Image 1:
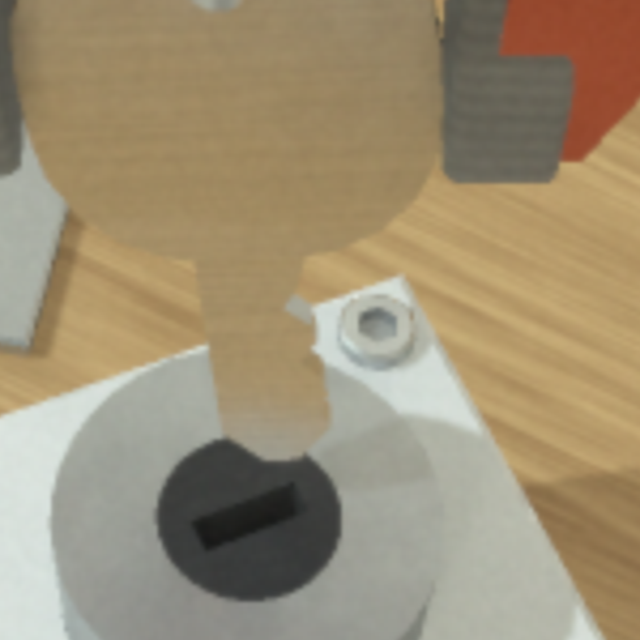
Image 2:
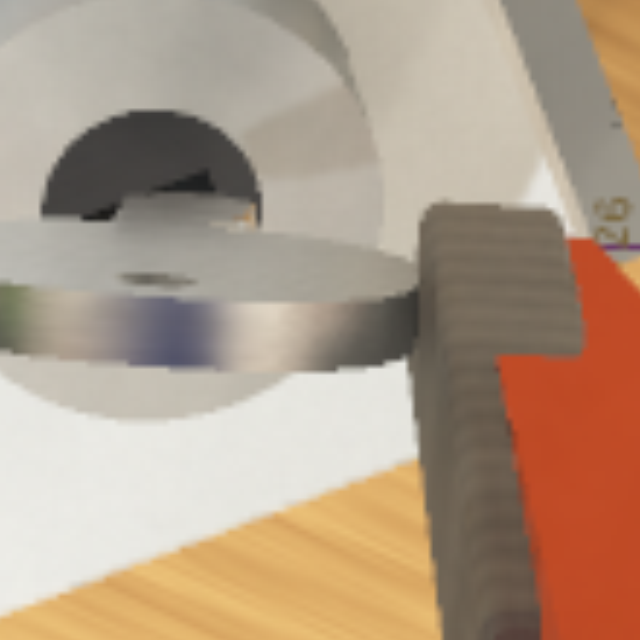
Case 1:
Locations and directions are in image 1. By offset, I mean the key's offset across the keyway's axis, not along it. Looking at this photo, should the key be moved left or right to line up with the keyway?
It should be moved left.
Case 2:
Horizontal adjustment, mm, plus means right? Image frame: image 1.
-2.0 mm
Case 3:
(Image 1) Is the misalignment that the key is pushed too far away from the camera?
Yes
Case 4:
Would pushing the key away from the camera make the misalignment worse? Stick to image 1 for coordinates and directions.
Yes
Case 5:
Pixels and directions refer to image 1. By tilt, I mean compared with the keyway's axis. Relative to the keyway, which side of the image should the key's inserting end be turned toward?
Left
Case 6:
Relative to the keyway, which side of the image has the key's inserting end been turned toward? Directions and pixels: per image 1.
Right
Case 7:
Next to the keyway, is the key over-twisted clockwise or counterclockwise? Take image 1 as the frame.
clockwise
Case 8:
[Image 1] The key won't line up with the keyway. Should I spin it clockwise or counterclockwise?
Spin it 25° counterclockwise.
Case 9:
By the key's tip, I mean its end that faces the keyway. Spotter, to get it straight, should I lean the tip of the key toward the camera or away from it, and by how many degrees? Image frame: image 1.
Away from the camera, 17°
